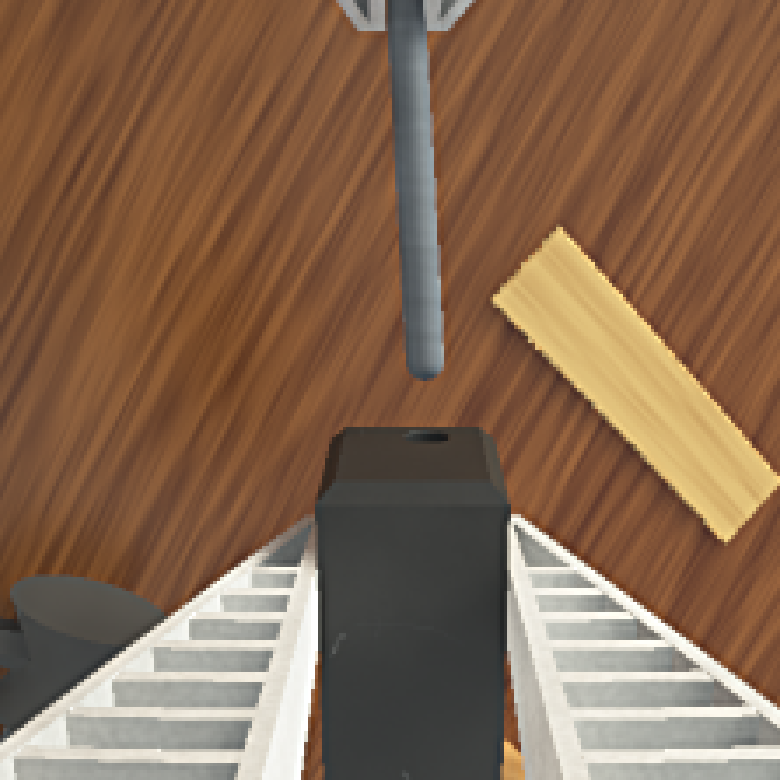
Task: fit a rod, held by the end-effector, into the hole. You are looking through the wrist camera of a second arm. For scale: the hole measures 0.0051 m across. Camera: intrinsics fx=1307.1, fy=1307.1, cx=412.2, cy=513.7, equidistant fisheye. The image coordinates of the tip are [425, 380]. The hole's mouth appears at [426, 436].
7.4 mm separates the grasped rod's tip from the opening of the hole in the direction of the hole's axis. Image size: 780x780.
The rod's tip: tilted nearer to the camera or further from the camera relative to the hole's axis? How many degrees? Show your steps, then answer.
If it were straight, the rod would be seen about 78° from end-on
It's seen about 85° from end-on
Its back end leans 85 - 78 = 7° further from the camera, so its tip points nearer to the camera
Final answer: Nearer, 7°
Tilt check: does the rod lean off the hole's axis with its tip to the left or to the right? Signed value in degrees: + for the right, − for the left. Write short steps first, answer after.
Tip at [425, 380]
30 mm back along its center line: [411, 112]
If it were straight, that would be at [426, 110]
The difference has a component of 15.0 px to the left
At about 9.17 px/mm, that's 15.0 / 9.17 = 1.6 mm
Its back end leans asin(1.6 / 30) = 3° that way, so its tip points to the right
Final answer: 3
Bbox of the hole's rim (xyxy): [404, 431, 448, 442]
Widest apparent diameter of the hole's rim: 44 px
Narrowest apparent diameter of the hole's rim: 11 px
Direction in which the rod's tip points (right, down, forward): [0.05, 0.98, 0.19]
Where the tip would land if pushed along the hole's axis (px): [425, 444]
